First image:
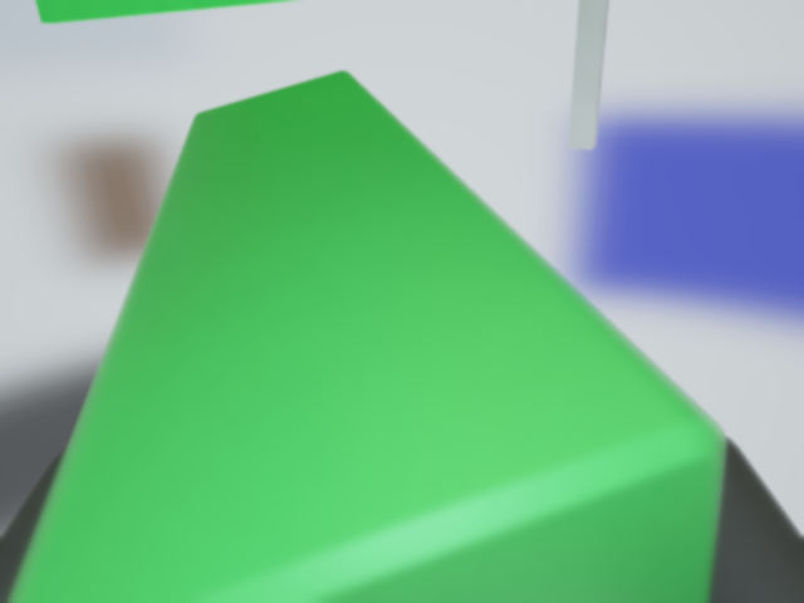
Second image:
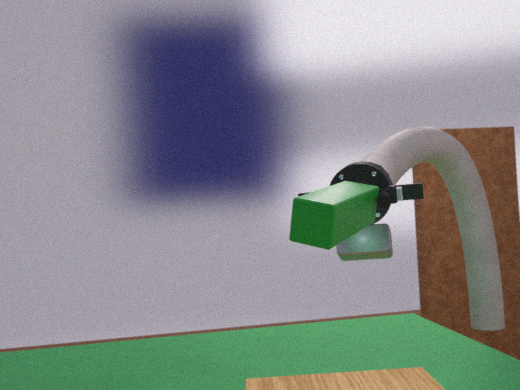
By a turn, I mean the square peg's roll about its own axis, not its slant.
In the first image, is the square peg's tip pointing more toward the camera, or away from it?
Away
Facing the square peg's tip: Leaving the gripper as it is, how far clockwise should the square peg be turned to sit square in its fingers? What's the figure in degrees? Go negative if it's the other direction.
-13.0
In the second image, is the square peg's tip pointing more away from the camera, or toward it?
Toward
